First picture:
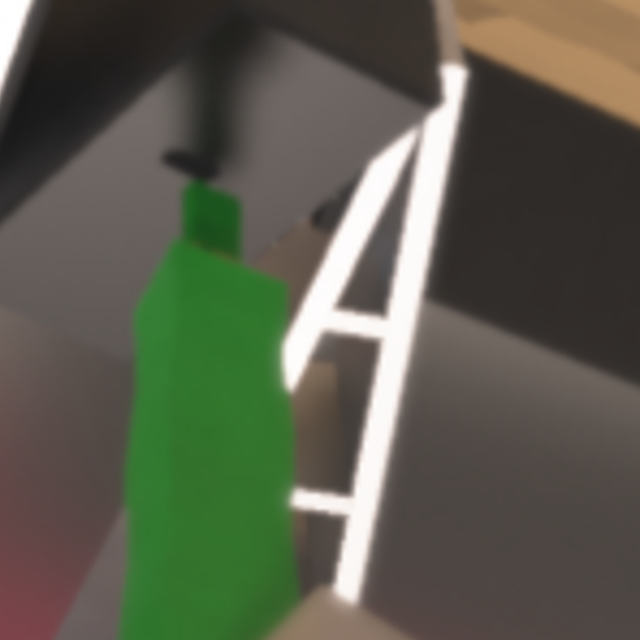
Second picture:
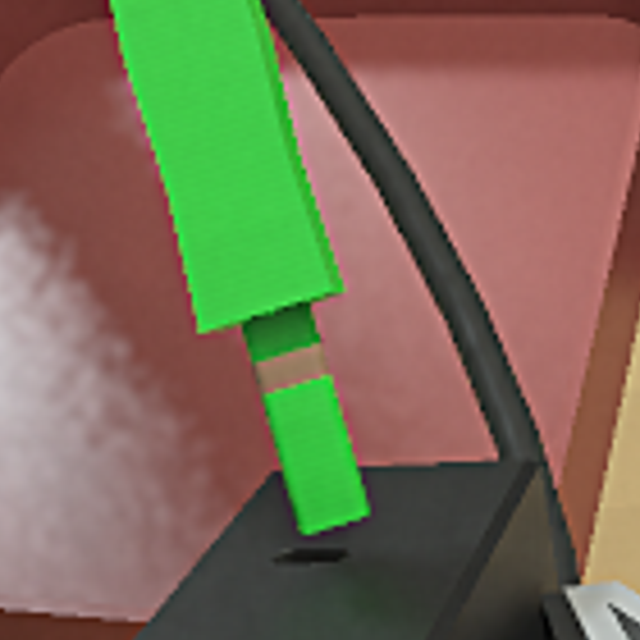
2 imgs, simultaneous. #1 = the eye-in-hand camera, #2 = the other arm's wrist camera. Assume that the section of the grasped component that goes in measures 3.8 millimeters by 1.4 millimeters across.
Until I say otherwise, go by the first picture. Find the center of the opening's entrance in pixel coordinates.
(190, 166)
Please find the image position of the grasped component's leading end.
(211, 196)
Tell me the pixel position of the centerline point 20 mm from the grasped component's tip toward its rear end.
(210, 390)
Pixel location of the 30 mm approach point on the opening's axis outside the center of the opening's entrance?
(200, 603)
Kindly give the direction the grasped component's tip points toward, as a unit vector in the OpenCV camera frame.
[0.04, -0.42, 0.90]
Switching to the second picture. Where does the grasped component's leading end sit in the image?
(335, 525)
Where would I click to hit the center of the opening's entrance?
(310, 556)
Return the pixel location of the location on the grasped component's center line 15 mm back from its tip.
(253, 239)
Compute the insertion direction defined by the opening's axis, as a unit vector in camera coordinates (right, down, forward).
[0.15, 0.99, 0.07]
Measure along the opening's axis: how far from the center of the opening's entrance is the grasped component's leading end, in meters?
0.0016 m
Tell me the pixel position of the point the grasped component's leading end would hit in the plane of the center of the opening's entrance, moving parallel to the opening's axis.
(340, 555)
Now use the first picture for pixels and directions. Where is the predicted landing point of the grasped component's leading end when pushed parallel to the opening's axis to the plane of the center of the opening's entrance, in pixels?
(211, 176)
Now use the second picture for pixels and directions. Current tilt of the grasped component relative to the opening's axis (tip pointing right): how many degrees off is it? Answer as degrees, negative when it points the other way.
7
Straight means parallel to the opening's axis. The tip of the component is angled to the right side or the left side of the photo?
It is angled to the right side.
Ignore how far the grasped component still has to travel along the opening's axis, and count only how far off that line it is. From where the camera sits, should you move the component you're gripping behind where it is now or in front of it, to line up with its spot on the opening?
Behind
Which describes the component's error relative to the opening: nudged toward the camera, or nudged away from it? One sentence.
It's nudged toward the camera.
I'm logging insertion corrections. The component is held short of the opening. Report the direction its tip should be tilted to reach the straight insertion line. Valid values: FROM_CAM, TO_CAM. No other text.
FROM_CAM
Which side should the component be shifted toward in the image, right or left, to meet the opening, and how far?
Left, 1.5 mm
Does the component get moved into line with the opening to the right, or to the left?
left
